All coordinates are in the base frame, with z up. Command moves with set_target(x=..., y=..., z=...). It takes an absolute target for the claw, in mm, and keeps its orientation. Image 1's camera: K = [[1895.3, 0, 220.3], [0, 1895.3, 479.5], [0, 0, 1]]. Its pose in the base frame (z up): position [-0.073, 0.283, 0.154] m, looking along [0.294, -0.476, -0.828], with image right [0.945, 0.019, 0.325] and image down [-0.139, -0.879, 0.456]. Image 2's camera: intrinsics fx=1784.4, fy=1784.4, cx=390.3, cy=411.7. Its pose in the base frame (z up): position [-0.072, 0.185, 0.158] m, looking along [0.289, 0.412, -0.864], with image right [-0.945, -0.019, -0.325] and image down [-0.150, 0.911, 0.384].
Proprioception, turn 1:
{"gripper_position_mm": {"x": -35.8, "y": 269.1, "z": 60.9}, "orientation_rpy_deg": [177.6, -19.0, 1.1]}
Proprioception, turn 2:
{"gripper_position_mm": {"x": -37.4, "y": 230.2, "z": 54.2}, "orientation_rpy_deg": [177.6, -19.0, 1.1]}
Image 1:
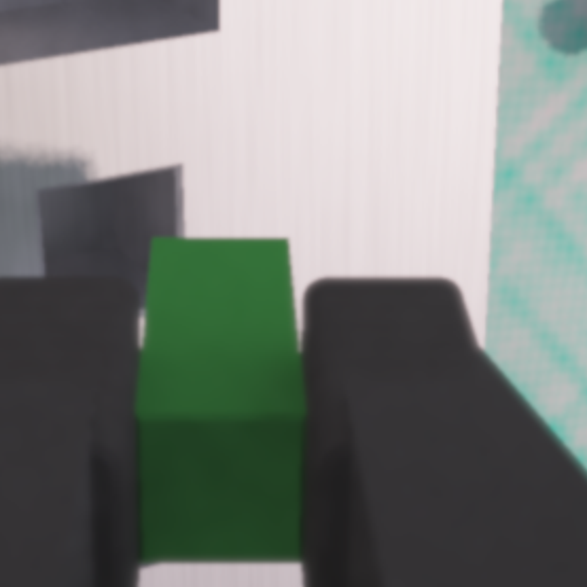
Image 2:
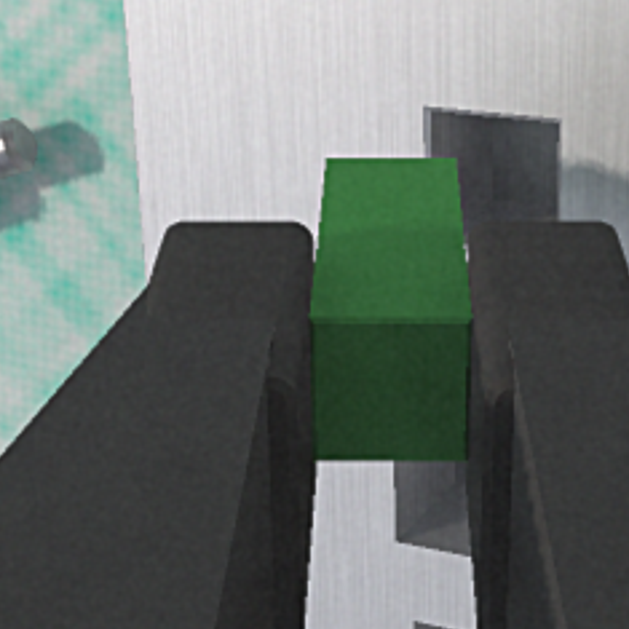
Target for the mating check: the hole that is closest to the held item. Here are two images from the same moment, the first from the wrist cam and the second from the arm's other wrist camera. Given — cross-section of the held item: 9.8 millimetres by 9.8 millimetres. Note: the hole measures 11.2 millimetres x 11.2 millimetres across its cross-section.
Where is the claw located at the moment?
{"x": -37.4, "y": 230.2, "z": 54.2}
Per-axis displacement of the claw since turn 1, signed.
{"x": -1.6, "y": -38.9, "z": -6.7}
